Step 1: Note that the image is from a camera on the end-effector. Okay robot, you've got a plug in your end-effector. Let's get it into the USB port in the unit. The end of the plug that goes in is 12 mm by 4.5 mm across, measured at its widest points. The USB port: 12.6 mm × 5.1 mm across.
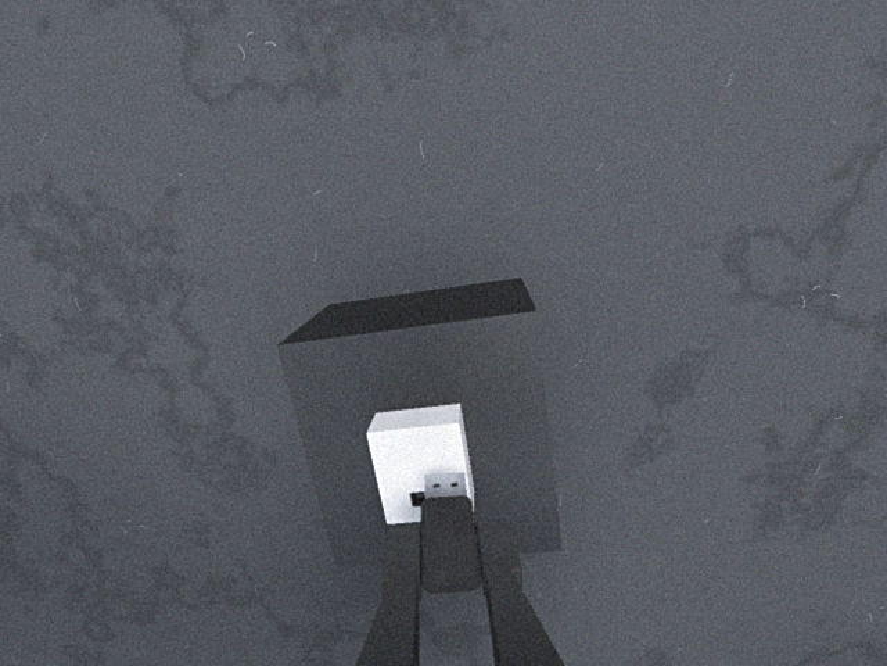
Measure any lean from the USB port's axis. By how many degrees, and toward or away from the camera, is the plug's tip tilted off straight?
3.9 degrees, toward the camera.
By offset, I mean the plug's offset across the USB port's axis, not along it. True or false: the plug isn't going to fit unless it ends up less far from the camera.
False
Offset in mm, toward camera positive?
13.1 mm
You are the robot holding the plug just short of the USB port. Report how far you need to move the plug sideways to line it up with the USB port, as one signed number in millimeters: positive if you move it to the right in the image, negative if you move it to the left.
-3.7 mm
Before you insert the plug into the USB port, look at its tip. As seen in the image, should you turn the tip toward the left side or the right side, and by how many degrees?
The right side, 6.8 degrees
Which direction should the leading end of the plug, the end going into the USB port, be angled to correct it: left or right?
right
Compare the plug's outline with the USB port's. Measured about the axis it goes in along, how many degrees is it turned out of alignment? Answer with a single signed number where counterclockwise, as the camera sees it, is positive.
-6.1 degrees
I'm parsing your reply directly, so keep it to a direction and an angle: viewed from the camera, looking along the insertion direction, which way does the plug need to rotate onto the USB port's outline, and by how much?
counterclockwise 6.1°
